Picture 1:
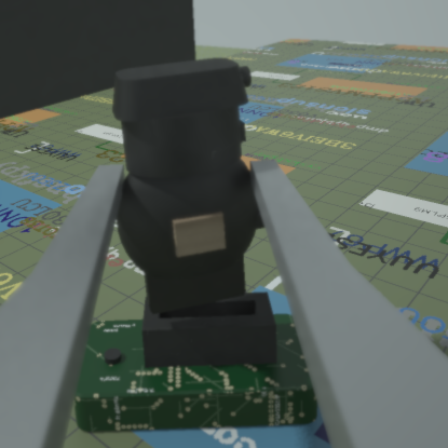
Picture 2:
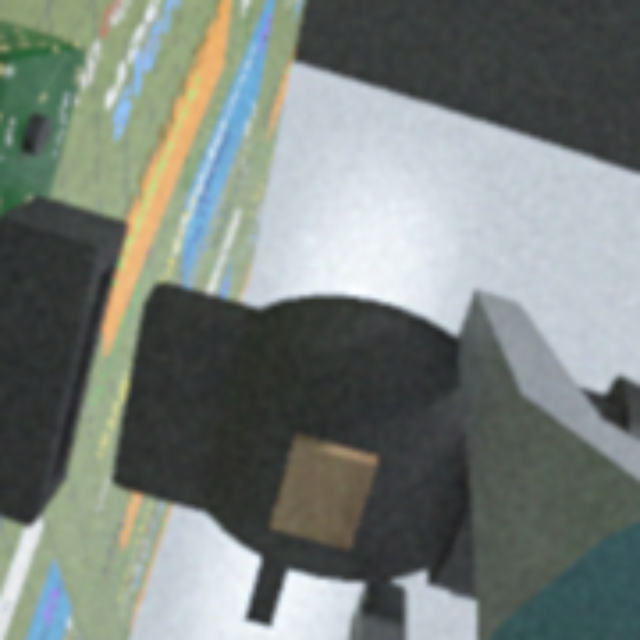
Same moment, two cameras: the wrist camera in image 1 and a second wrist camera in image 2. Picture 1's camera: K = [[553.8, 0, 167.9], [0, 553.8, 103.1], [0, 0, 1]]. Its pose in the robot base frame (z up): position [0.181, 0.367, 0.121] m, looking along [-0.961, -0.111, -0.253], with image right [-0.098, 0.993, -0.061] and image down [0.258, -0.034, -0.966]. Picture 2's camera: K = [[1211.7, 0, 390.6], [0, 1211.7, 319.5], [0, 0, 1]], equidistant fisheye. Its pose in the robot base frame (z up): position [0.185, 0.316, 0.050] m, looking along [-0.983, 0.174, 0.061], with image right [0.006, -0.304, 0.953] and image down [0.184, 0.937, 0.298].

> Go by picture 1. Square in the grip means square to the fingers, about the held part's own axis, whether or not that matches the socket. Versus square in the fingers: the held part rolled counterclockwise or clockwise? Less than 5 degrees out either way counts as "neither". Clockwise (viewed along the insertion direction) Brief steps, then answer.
Across its tip, its midline runs from (151, 308) to (240, 290)
Square in the fingers, that would run from (150, 302) to (242, 296)
So it's rolled about 13° counterclockwise
=> counterclockwise
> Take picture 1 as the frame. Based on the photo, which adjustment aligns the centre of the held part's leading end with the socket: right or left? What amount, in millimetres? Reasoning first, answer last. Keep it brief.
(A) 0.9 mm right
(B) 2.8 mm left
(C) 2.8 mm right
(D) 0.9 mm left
Tip at (196, 299), socket at (207, 309)
Gap along the axis ≈ 7.1 mm
Pushed straight in, it lands at (197, 322)
Its miss has a component of 10.1 px left
Scale that way ≈ 3.59 px/mm
Offset = 10.1 / 3.59 = 2.8 mm
=> C
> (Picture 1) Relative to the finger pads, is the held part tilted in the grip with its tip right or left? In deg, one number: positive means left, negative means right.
-3
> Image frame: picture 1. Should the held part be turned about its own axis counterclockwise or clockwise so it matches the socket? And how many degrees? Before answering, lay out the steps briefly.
Across its tip, its midline runs from (151, 308) to (240, 290)
Matched to the socket, that would run from (150, 302) to (242, 296)
So it's rolled about 13° counterclockwise
=> 13 degrees clockwise
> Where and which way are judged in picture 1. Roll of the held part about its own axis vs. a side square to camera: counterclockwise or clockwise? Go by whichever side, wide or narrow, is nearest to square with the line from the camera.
counterclockwise
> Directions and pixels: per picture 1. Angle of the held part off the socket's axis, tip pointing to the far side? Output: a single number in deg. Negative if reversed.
0
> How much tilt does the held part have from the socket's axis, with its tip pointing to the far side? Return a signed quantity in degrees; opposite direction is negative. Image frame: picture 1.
0
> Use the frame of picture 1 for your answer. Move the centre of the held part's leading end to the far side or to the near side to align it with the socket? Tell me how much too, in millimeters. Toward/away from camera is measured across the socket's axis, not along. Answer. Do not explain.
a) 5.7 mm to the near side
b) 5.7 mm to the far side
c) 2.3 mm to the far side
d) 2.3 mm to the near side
b
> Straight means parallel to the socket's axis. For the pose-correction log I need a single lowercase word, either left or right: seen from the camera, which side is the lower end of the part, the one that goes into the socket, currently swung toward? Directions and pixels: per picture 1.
right
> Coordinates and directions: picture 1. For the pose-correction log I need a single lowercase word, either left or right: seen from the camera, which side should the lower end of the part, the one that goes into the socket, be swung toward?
left
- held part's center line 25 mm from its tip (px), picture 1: (189, 215)
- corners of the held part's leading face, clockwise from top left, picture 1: (149, 303), (237, 285), (243, 295), (153, 314)
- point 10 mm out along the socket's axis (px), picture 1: (205, 278)
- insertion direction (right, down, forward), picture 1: [0.06, 0.97, 0.25]
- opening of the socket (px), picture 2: (80, 374)
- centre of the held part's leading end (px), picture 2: (130, 385)
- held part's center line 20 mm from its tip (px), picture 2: (295, 432)
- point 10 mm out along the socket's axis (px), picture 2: (158, 399)
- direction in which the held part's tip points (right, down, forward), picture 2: [-0.96, -0.27, -0.06]
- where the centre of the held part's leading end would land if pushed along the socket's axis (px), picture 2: (73, 367)
